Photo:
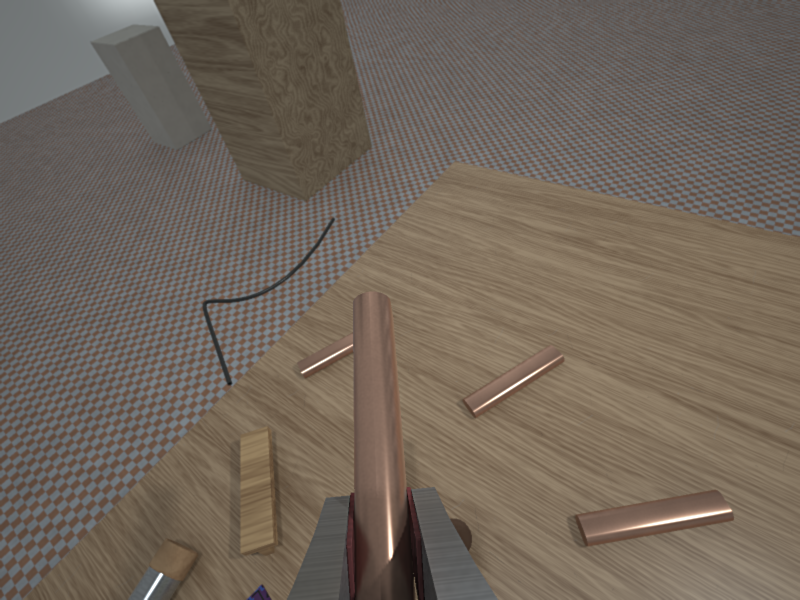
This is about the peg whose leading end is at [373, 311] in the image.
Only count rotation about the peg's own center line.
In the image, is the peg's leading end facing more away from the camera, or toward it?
Away

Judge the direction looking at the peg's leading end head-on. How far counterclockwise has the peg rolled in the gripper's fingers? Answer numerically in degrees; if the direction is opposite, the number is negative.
-6

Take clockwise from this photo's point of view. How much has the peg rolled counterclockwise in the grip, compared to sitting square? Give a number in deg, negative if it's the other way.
6
